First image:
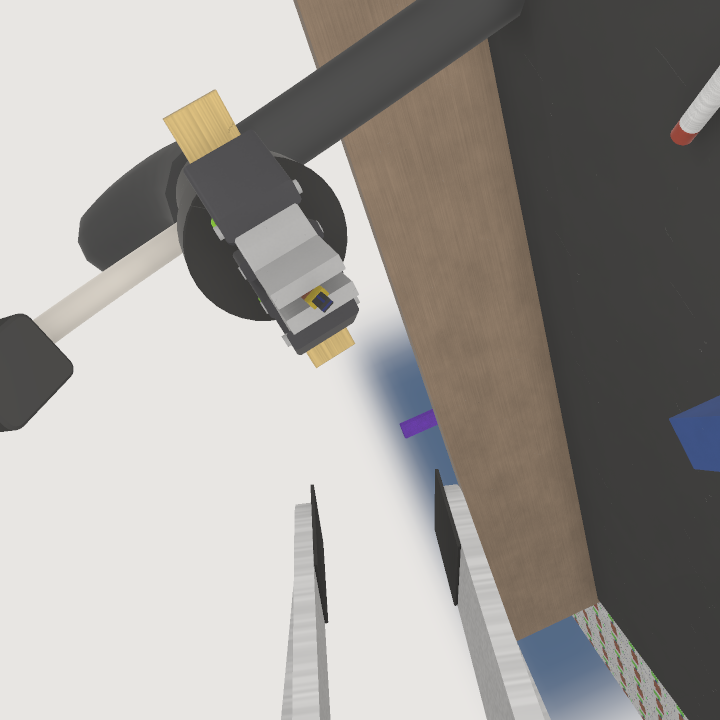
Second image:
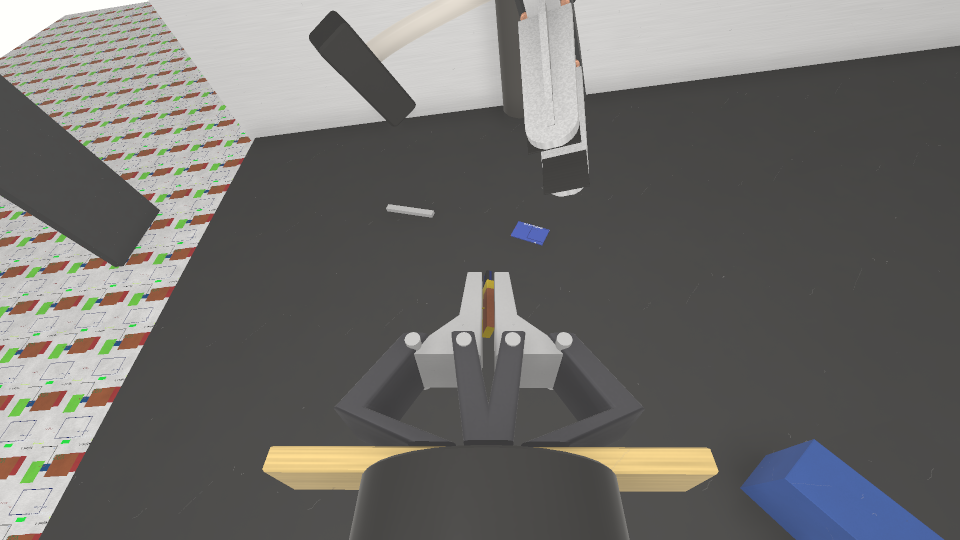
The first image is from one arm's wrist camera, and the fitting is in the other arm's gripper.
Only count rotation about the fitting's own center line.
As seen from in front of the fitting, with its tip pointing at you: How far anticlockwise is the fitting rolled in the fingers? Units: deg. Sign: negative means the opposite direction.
17
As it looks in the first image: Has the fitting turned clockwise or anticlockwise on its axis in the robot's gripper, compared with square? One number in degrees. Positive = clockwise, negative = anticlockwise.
-17
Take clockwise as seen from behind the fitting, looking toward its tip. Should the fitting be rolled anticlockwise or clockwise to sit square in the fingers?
Anticlockwise
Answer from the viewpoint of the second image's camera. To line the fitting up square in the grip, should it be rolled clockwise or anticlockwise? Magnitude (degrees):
Anticlockwise, 17°
